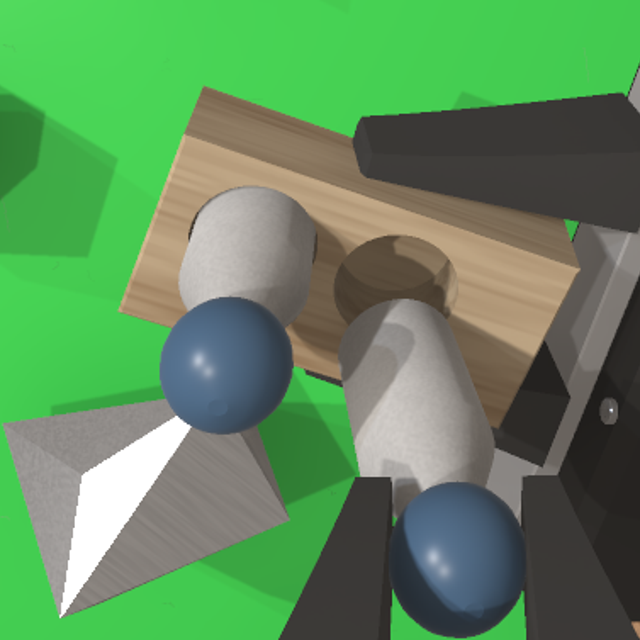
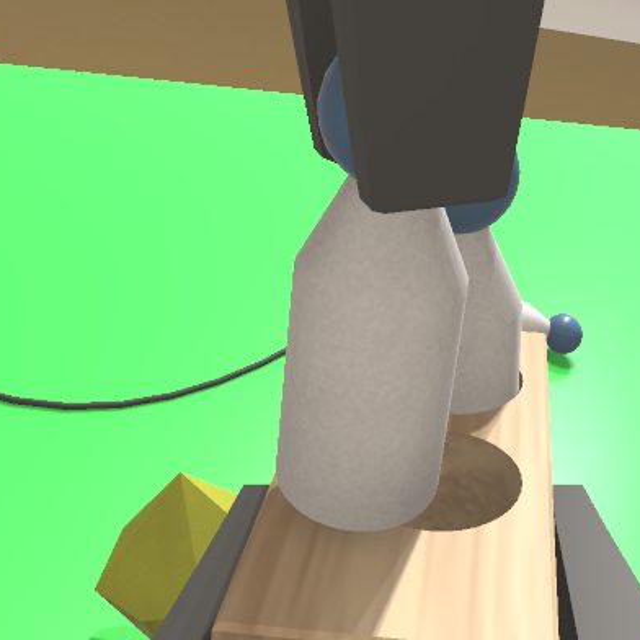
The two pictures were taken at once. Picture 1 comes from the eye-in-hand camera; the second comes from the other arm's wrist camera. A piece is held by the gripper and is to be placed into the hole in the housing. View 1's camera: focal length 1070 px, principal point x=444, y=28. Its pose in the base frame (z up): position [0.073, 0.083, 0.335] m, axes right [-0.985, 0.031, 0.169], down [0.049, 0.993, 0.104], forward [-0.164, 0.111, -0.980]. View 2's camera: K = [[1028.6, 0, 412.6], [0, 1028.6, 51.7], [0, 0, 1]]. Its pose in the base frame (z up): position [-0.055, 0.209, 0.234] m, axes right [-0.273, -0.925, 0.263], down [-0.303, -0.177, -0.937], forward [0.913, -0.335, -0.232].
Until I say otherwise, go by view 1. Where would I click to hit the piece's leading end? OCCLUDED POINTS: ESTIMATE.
x=396, y=350
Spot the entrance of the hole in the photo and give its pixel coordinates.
x=396, y=289
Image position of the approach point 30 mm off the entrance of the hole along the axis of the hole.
x=399, y=399
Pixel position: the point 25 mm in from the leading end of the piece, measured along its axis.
x=422, y=437
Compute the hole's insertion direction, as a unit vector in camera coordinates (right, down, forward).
[-0.06, -0.33, 0.94]
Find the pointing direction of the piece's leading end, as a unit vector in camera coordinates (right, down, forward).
[-0.20, -0.27, 0.94]
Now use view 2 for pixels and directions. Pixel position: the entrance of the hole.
x=437, y=476
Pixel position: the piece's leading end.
x=357, y=472
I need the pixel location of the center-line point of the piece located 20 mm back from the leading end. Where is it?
x=372, y=340
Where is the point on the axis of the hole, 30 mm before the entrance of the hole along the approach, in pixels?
x=443, y=264
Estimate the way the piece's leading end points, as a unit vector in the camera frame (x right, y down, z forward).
[-0.12, 0.94, 0.32]
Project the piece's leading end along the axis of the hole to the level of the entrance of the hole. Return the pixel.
x=356, y=489
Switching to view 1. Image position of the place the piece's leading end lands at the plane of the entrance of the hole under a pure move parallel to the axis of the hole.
x=396, y=342
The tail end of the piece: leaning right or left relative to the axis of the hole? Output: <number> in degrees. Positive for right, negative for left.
9
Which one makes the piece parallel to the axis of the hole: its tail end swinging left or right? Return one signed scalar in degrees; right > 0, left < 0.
-9
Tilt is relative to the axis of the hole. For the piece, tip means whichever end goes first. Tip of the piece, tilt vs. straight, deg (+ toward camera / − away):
-3°
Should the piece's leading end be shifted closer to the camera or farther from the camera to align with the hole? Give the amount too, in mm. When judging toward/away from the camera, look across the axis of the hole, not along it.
11.0 mm closer
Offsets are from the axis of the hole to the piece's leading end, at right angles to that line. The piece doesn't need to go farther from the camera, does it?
No, it doesn't.
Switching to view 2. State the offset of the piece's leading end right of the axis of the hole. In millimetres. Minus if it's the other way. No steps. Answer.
-10.6
